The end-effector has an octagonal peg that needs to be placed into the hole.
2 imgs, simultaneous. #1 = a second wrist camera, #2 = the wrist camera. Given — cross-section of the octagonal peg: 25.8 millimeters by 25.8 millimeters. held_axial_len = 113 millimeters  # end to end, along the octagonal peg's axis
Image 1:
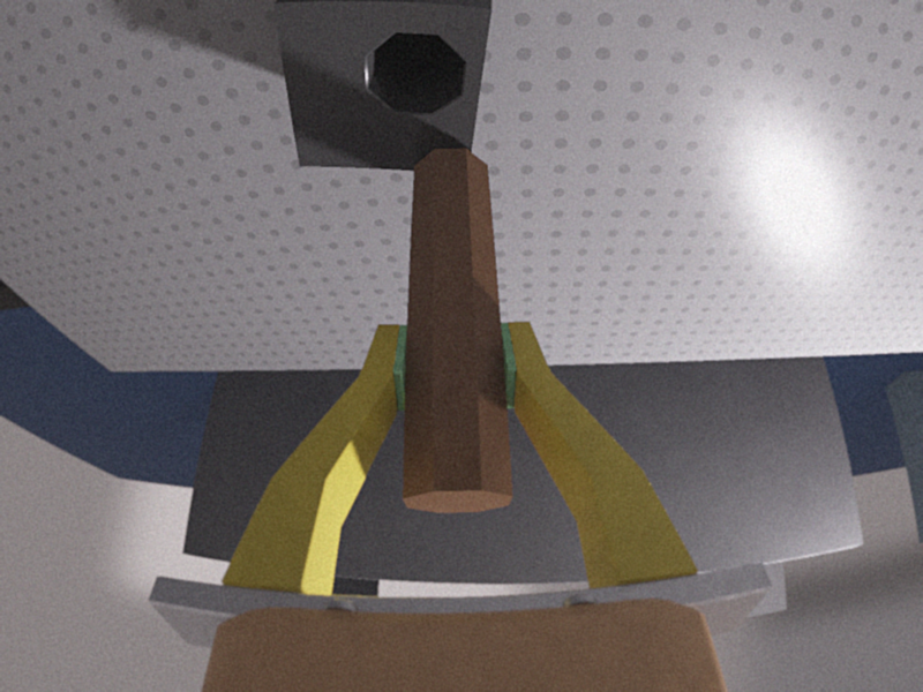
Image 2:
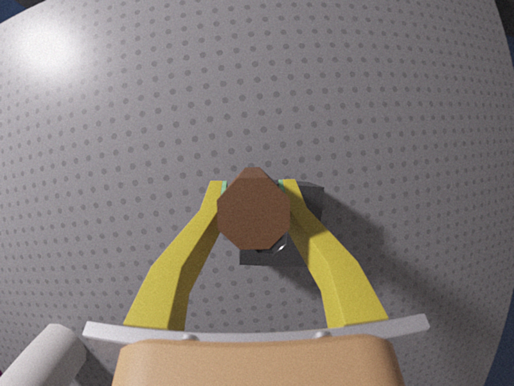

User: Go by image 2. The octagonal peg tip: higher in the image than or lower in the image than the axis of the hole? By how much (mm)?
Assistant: 40.5 mm higher
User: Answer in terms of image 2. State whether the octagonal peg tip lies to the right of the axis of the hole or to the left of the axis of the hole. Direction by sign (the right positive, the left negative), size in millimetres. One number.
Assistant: -11.5
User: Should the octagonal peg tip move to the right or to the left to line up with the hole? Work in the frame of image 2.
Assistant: Right
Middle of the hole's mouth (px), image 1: (414, 75)
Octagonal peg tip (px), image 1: (451, 176)
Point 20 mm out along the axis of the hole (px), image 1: (408, 110)
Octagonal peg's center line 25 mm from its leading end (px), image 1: (452, 227)
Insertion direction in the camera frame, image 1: [0.03, -0.87, 0.49]
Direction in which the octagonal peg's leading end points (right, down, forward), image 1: [-0.02, -0.87, 0.49]
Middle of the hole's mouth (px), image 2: (267, 235)
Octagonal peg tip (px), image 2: (252, 184)
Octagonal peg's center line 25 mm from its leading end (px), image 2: (252, 188)
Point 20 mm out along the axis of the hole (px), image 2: (270, 243)
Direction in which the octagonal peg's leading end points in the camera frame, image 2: [-0.02, -0.12, 0.99]
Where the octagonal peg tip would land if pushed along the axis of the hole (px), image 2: (252, 184)
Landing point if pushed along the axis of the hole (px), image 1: (451, 171)
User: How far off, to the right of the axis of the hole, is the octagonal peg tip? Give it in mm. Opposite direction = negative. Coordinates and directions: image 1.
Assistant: 15.7
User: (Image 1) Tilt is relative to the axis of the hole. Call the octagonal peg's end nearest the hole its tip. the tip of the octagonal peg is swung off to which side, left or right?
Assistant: left
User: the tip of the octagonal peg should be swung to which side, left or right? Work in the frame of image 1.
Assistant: right
